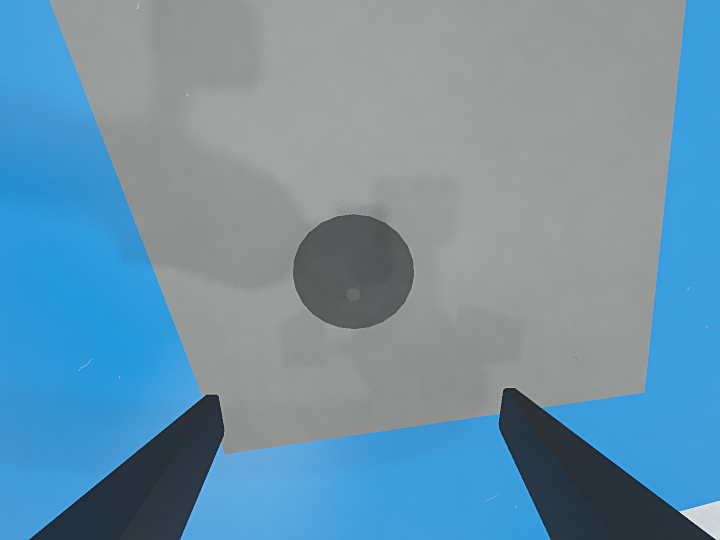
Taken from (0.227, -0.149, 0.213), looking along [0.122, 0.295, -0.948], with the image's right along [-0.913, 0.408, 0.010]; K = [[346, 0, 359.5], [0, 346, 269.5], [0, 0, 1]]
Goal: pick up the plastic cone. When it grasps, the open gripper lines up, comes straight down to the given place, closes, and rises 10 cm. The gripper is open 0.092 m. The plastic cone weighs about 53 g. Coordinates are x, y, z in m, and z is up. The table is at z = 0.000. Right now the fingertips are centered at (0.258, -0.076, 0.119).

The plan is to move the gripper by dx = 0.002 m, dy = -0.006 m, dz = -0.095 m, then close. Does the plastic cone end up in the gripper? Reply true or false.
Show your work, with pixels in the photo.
Open fingertips: (273, 290) and (430, 287)
Their height above the table: 0.024 m
Way in: clear.
The fingers overlap it by 0.009 m from their tips.
They meet a corner or a slope.
That's too steep for friction to hold.
Answer: false

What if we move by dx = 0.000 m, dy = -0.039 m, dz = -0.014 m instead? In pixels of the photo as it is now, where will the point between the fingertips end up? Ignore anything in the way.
(312, 293)

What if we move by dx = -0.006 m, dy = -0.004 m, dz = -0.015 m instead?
(371, 365)
